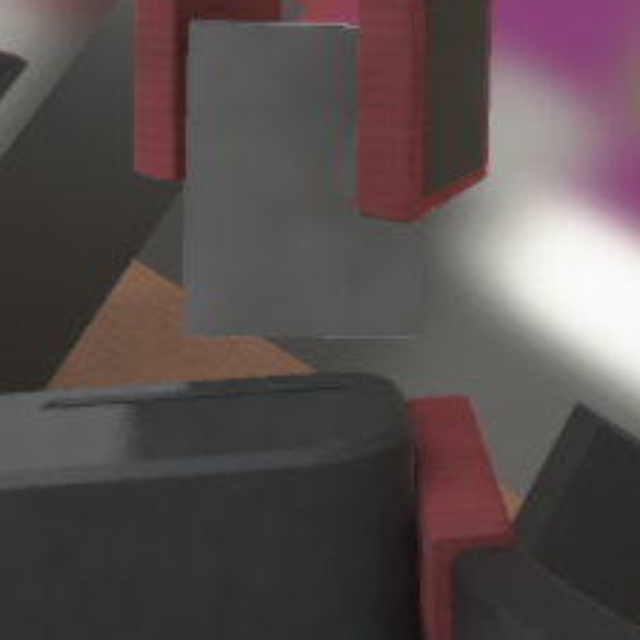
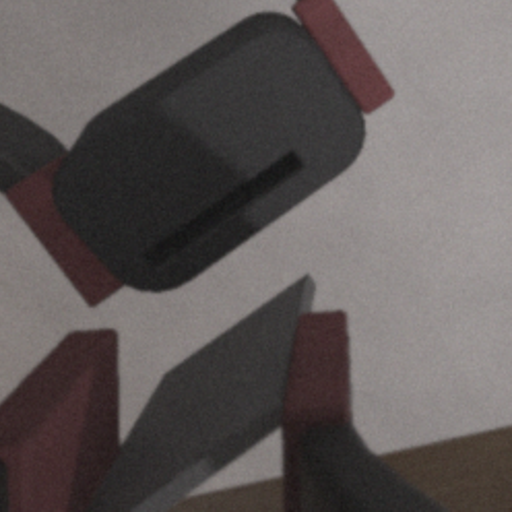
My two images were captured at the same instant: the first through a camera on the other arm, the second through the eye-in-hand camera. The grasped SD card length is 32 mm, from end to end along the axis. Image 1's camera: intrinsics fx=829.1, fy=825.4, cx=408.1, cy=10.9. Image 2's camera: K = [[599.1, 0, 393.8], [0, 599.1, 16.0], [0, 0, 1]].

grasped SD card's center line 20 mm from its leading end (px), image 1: (309, 142)
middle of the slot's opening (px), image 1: (202, 393)
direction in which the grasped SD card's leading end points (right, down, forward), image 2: [-0.06, 0.06, 1.00]
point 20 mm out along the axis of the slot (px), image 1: (203, 151)
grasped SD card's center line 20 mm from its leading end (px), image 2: (205, 412)
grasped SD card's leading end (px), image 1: (302, 333)
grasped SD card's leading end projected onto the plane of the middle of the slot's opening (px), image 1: (302, 354)
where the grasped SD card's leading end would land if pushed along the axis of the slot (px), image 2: (241, 319)
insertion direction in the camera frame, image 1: [0.05, 0.97, -0.22]
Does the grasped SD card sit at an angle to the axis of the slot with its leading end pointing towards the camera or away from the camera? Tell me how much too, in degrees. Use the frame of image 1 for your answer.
17 degrees away
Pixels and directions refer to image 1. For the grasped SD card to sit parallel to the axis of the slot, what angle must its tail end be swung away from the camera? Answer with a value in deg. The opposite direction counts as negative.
17
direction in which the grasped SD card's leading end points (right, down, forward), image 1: [-0.04, 1.00, 0.07]
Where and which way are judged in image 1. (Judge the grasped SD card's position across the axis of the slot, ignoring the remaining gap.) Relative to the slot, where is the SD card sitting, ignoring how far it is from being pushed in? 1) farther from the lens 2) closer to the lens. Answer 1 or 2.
1
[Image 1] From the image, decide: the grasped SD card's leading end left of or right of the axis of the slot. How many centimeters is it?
0.90 cm right
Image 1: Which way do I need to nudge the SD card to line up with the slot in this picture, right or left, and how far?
Left, 9.0 mm
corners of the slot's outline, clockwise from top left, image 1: (44, 408), (56, 400), (351, 380), (351, 387)
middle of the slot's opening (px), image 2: (223, 211)
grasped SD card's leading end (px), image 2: (241, 328)
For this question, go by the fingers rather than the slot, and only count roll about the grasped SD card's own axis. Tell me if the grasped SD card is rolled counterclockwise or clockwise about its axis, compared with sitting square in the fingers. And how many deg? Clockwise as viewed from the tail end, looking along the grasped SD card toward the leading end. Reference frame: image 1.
32 degrees counterclockwise
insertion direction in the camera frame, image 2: [-0.28, -0.15, 0.95]
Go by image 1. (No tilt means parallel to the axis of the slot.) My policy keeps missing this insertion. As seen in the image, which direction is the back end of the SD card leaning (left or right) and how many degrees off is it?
Right, 2 degrees
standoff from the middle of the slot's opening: 0.20 cm
